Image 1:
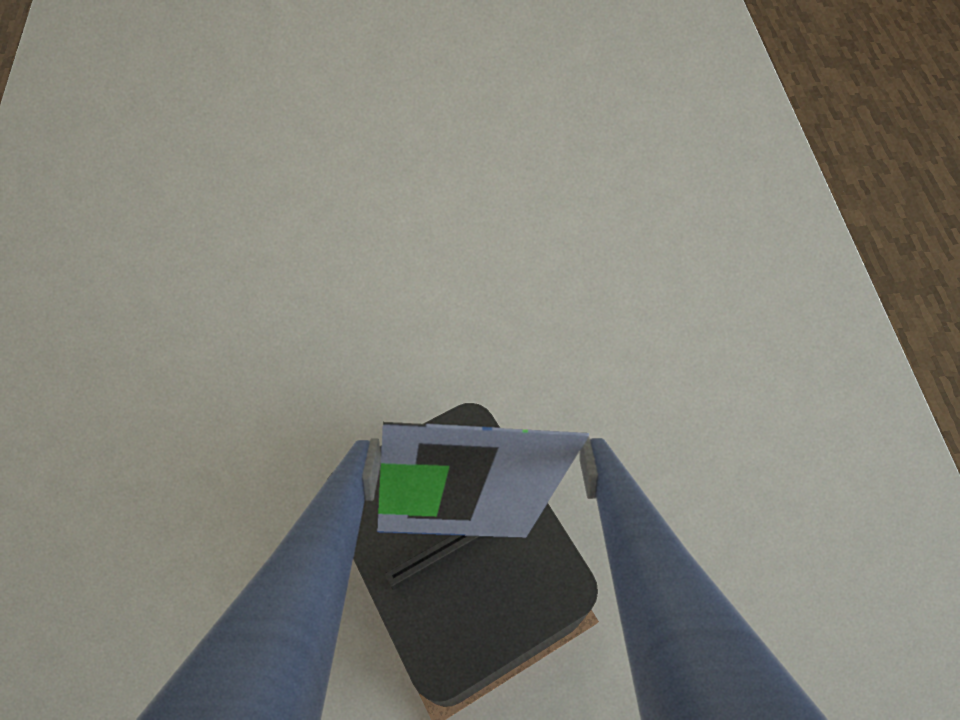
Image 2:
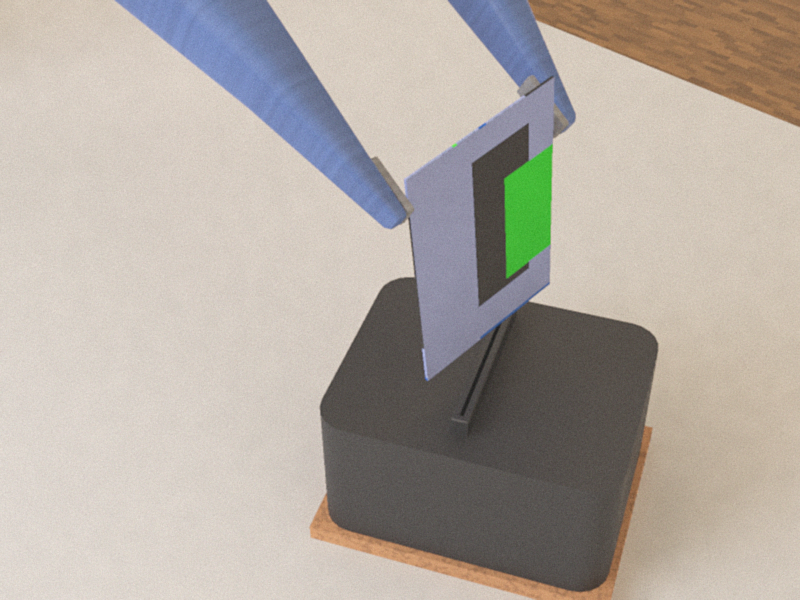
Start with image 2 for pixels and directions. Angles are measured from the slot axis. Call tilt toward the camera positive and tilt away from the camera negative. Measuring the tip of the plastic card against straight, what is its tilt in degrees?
-9°
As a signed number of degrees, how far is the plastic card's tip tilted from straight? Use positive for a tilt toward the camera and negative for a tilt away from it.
-9°
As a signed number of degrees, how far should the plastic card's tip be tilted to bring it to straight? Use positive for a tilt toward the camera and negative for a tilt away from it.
+9°
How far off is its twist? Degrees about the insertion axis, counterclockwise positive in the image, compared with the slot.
-29
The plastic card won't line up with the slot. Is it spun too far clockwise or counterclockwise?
It's spun 29° too far clockwise.
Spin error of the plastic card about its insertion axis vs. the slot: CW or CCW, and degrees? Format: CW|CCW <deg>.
CW 29
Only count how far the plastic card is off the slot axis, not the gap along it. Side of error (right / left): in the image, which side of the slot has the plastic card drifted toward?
Right
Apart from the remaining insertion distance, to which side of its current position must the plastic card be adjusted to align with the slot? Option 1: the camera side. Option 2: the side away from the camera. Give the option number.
1
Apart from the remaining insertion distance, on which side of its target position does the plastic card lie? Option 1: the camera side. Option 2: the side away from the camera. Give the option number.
2
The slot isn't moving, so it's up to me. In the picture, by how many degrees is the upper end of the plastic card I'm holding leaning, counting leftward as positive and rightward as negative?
3°
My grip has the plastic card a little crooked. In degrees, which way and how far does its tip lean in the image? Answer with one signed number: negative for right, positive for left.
-3°
